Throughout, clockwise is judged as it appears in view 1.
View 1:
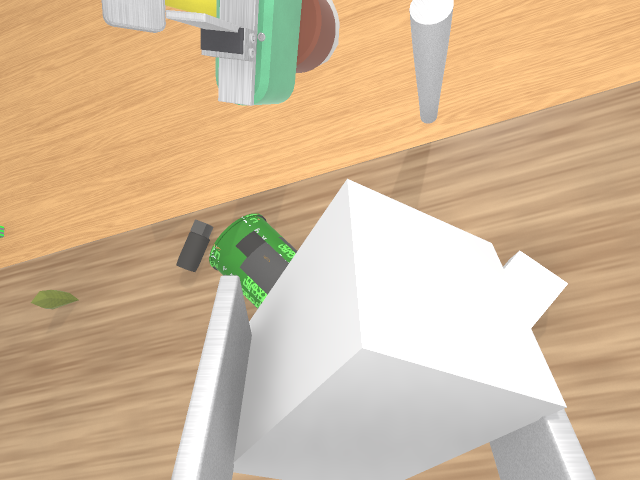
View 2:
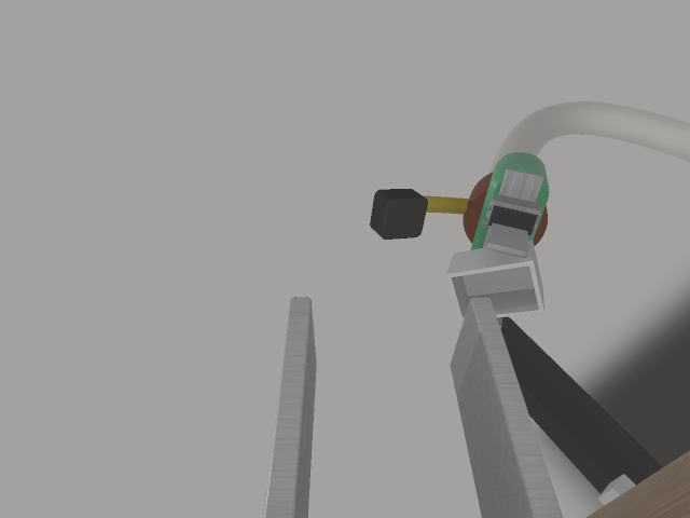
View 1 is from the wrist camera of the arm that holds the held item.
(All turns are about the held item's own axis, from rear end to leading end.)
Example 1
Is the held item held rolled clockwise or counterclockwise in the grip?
Clockwise
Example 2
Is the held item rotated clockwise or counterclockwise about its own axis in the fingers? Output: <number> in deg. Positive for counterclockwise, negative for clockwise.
-28
